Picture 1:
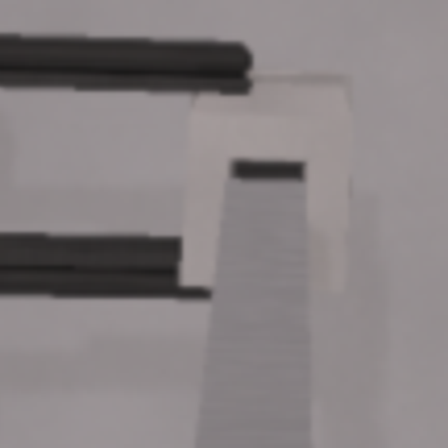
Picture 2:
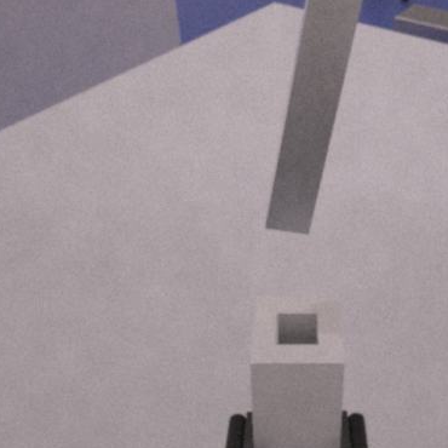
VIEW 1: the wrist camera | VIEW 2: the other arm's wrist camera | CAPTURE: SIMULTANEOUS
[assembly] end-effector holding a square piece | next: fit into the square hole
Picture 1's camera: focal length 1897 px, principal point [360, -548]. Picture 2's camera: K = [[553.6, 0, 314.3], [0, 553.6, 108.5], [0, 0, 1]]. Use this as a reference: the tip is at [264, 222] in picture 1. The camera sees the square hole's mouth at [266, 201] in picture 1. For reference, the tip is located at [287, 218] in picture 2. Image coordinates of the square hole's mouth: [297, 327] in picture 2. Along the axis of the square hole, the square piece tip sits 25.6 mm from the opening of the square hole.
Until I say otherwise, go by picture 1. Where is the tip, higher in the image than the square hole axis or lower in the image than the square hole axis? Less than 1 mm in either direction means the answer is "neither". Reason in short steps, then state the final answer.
Tip at [264, 222], square hole at [266, 201]
Gap along the axis ≈ 25.6 mm
Pushed straight in, it lands at [267, 181]
Its miss has a component of 19.7 px toward the top of the picture
Scale that way ≈ 10.12 px/mm
Offset = 19.7 / 10.12 = 1.9 mm
So: higher
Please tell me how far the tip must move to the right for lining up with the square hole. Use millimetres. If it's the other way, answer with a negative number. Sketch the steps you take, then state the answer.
Tip at [264, 222], square hole at [266, 201]
Gap along the axis ≈ 25.6 mm
Pushed straight in, it lands at [267, 181]
Its miss has a component of 0.0 px to the right
Scale that way ≈ 9.53 px/mm
Offset = 0.0 / 9.53 = 0.0 mm
So: 0.0
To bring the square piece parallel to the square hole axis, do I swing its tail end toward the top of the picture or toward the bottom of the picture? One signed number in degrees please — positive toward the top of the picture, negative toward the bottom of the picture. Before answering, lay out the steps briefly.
Tip at [264, 222]
30 mm back along its center line: [257, 359]
If it were straight, that would be at [260, 286]
The difference has a component of 73.5 px toward the bottom of the picture
At about 14.11 px/mm, that's 73.5 / 14.11 = 5.2 mm
Its tail end leans asin(5.2 / 30) = 10° that way, so its tip points toward the top of the picture
So: 10
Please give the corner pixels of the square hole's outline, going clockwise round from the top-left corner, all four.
[231, 160], [305, 163], [302, 242], [227, 240]
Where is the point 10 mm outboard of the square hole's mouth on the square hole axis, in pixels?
[265, 217]
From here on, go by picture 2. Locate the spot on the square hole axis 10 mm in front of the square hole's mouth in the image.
[298, 287]
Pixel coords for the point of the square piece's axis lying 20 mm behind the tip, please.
[308, 117]
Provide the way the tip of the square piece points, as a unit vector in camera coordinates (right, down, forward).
[-0.19, 0.90, 0.39]
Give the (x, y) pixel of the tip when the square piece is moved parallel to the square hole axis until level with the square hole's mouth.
[287, 327]
